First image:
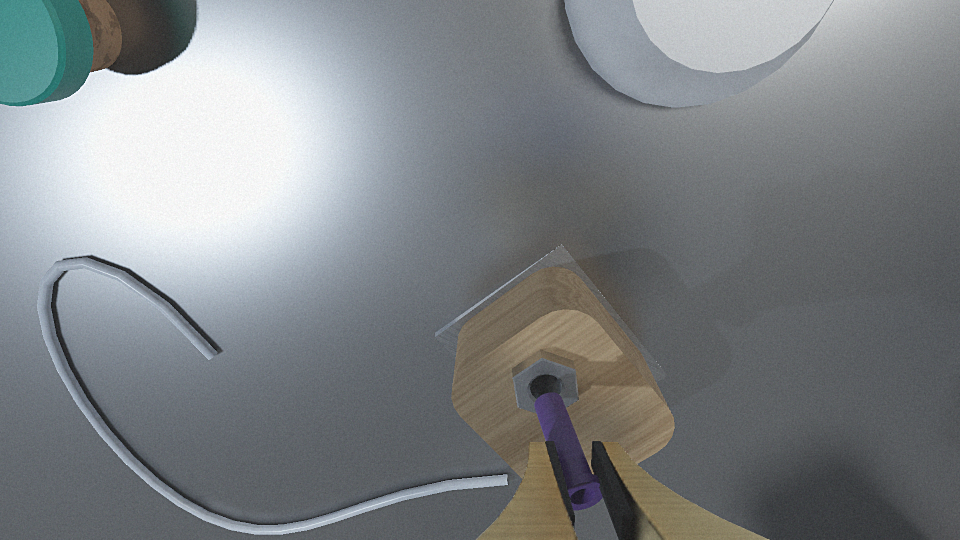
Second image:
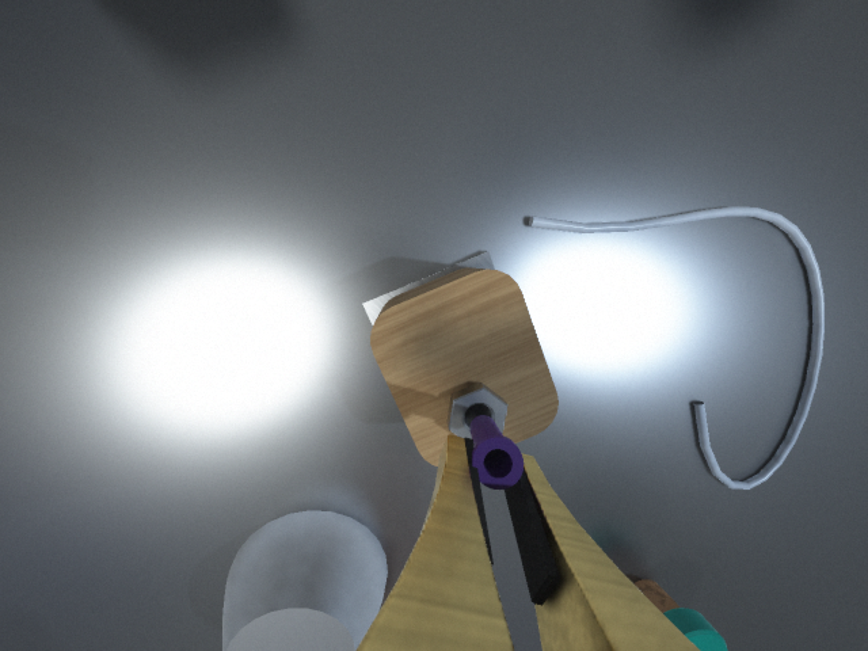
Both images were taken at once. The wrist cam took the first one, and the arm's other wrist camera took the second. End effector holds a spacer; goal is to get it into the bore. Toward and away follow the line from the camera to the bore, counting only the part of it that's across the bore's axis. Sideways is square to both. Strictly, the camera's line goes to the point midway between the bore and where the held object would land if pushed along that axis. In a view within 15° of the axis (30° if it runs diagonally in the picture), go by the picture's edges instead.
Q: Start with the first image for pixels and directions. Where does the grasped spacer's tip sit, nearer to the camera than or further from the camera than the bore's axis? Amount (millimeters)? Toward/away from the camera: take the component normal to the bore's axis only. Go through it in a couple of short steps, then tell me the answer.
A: The first image: leading end at (548, 402), bore at (546, 389)
The second image: leading end at (483, 428), bore at (478, 418)
Let g be the gap along the axis, d the offset away from the first image's camera, and s the offset to the right in the first image
s ≈ 0.0 mm
In the first image it looks 3.2 mm out along the axis: 0.56 g + 0.83 d = 3.2
In the second image it looks 2.9 mm out along the axis: 0.49 g - 0.75 d - 0.45 s = 2.9
Solving: g = 5.8 mm, d = -0.1 mm
So: nearer, 0.1 mm

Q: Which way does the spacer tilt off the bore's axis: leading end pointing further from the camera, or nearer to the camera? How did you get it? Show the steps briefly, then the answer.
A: If it were straight, the spacer would be seen about 36° from end-on
It's seen about 50° from end-on
Its rear end leans 50 - 36 = 14° further from the camera, so its leading end points nearer to the camera
So: nearer

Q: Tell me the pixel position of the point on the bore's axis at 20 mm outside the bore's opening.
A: (554, 441)

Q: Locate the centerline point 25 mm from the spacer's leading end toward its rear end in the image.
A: (581, 493)

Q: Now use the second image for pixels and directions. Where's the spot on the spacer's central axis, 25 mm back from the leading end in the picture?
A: (497, 462)

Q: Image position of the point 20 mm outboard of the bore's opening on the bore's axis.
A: (497, 460)

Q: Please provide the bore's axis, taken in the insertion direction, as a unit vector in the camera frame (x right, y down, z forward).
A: [-0.08, -0.19, 0.98]

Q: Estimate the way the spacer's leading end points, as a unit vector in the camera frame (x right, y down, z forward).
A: [0.04, 0.06, 1.00]

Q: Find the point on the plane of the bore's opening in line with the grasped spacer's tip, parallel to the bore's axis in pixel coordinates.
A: (478, 418)

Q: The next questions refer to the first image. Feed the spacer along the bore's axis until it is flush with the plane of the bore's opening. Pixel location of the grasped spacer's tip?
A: (546, 389)
